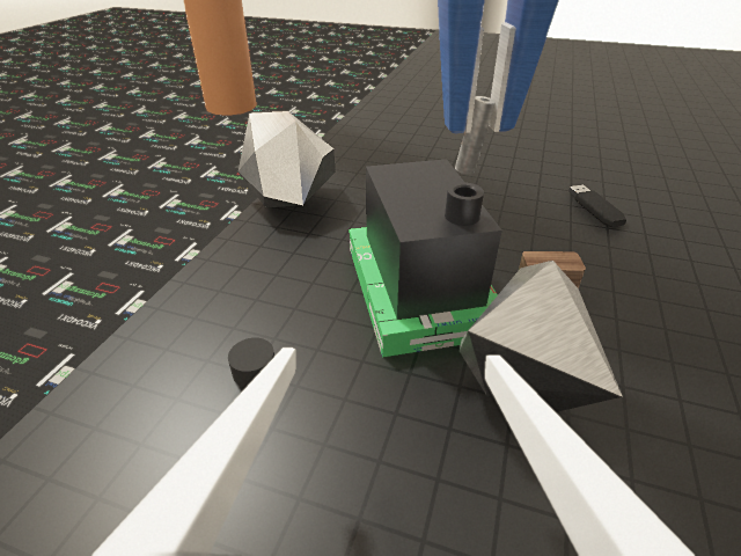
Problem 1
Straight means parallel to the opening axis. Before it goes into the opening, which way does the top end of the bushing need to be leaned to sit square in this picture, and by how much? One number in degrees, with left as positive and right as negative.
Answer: 8°

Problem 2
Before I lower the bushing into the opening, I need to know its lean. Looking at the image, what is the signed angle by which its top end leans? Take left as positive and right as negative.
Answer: -8°

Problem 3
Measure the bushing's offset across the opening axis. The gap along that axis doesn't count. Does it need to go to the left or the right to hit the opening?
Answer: right

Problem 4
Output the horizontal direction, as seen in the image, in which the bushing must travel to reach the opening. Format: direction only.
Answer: right

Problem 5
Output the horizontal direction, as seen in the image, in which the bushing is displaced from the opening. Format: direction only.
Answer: left

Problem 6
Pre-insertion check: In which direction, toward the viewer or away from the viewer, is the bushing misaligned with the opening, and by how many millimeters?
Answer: Away from the viewer, 1.8 mm
